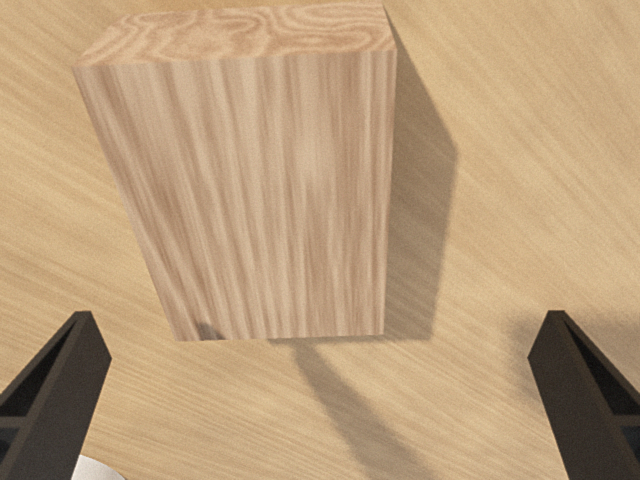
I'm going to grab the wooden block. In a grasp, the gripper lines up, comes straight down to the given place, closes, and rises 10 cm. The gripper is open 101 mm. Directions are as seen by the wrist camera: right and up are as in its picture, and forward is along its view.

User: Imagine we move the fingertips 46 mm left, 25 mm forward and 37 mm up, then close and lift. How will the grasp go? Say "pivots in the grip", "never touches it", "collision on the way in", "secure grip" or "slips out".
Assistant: collision on the way in
